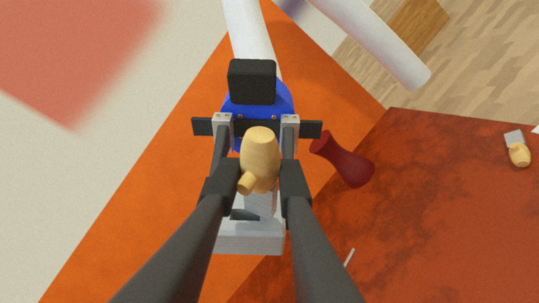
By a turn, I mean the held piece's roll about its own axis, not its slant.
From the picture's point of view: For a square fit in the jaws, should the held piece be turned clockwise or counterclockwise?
counterclockwise
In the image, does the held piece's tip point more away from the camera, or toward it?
away
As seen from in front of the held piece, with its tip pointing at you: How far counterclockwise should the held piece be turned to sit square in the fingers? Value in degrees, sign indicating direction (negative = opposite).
-24
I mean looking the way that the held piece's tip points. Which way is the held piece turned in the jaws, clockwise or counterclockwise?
clockwise
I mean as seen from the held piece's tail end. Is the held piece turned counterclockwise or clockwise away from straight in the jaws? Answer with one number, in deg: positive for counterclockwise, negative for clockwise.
-24
